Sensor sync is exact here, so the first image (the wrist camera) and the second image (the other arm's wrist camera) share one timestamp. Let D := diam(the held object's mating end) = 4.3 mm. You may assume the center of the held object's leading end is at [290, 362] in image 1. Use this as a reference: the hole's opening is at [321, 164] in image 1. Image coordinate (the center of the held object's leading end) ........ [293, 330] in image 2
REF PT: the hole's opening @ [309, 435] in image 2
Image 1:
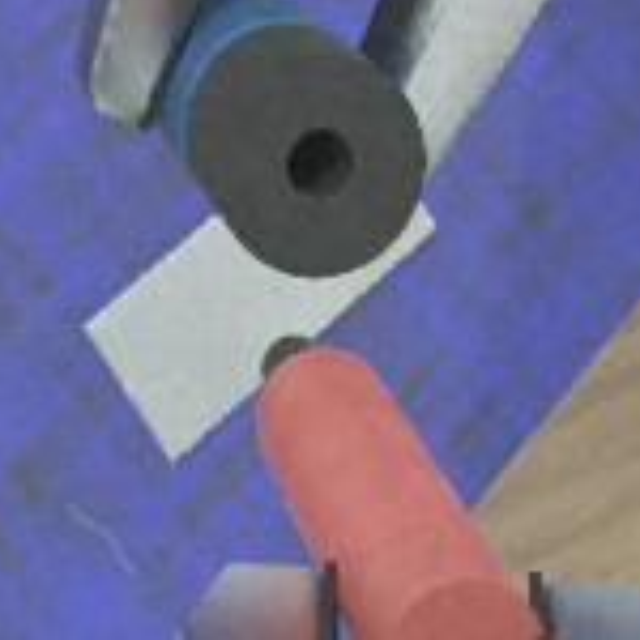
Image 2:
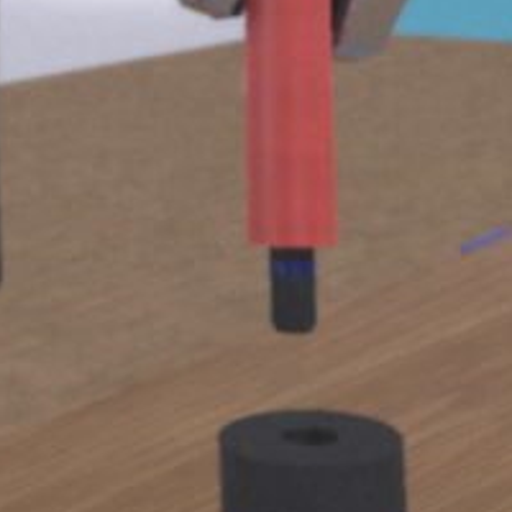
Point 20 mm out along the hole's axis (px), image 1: [420, 269]
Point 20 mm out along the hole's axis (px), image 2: [299, 183]
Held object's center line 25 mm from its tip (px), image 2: [287, 54]
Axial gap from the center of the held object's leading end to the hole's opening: 5.8 mm
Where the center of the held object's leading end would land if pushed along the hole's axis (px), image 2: [296, 398]
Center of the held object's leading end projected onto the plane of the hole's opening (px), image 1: [266, 327]
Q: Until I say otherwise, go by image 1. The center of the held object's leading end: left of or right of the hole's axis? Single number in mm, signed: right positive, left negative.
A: -3.9
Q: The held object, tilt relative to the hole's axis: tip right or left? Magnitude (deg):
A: Right, 2°
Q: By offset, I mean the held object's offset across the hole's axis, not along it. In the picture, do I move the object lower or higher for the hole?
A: Move it higher in the picture.
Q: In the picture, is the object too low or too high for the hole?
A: It's too low in the picture.
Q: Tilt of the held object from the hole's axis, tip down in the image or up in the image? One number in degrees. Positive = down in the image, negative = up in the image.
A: -1
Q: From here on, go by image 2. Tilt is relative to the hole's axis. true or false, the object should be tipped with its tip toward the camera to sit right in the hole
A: false
